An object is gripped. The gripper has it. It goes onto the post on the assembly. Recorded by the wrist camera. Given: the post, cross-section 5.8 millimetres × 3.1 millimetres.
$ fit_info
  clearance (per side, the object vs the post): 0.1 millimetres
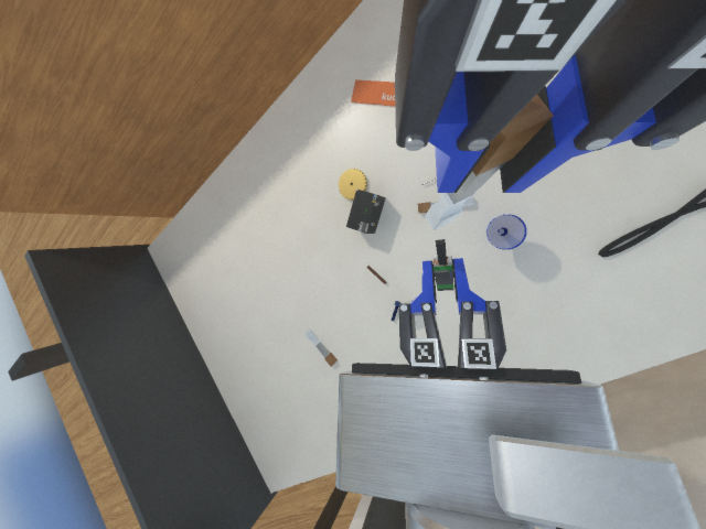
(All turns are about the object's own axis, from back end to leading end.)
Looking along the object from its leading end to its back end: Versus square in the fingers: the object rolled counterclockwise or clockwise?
clockwise
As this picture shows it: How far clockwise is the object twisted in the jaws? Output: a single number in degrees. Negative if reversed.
-27
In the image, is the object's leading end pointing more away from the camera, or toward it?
away
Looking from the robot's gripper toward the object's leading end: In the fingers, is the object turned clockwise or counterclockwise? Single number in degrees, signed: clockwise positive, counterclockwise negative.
-27
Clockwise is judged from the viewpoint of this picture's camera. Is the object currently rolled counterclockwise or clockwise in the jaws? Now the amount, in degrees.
27° counterclockwise
